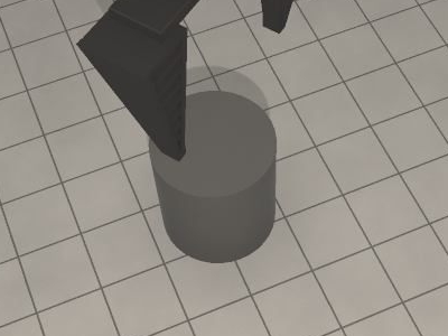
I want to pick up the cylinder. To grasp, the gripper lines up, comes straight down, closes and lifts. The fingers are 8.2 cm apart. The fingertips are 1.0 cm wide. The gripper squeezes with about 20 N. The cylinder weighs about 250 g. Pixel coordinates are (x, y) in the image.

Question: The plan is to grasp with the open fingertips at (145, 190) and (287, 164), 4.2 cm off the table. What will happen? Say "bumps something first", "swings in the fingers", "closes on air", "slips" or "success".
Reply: success
